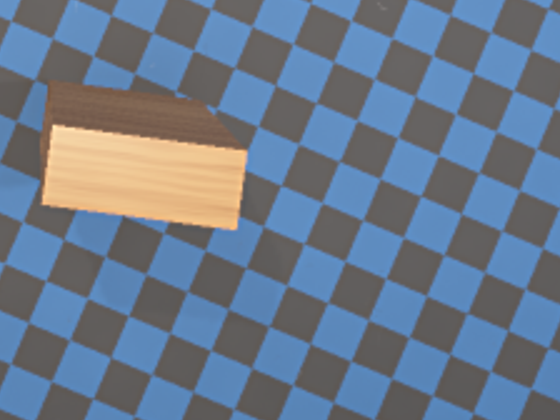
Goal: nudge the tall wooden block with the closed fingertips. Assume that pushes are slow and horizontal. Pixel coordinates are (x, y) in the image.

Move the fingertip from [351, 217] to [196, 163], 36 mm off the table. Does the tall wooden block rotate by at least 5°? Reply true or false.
false

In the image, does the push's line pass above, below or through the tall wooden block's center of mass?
Through it

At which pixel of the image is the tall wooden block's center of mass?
[131, 145]

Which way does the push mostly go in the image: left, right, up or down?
left
